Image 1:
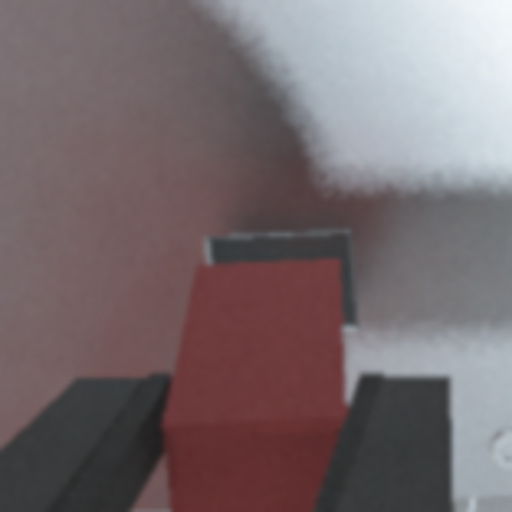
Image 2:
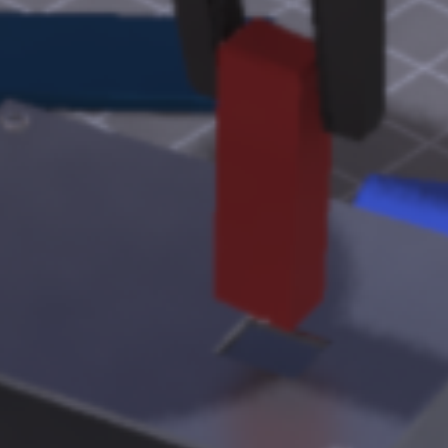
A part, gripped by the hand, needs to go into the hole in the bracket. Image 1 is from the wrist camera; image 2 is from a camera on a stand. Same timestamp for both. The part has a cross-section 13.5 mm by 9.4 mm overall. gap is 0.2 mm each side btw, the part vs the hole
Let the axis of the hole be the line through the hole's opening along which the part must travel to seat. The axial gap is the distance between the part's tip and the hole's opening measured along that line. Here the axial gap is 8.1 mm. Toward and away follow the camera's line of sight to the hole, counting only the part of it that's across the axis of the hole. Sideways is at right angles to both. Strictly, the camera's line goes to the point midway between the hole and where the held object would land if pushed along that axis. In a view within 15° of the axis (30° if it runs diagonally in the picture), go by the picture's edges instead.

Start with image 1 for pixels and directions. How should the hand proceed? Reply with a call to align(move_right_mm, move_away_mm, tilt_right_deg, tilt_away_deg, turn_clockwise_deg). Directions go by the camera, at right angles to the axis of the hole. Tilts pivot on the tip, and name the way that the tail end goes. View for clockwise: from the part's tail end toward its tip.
align(0.1, 0.0, -6, 3, -2)
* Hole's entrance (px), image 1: (282, 284)
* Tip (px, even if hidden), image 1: (271, 306)
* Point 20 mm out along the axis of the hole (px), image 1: (255, 345)
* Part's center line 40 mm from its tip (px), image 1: (261, 453)
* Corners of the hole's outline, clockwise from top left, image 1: (208, 239), (347, 234), (355, 327), (218, 333)
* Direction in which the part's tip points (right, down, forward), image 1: [-0.14, -0.32, 0.94]
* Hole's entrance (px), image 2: (272, 346)
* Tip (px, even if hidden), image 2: (268, 302)
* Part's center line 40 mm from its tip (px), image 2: (276, 81)
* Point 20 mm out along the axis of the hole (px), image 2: (263, 237)
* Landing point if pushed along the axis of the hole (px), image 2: (271, 346)
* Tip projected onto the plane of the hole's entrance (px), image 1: (281, 283)

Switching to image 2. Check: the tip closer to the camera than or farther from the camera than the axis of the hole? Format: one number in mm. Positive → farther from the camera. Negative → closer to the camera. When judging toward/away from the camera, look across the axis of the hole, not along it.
+0.1

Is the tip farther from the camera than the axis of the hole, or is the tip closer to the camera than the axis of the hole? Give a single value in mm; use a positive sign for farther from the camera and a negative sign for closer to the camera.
+0.1
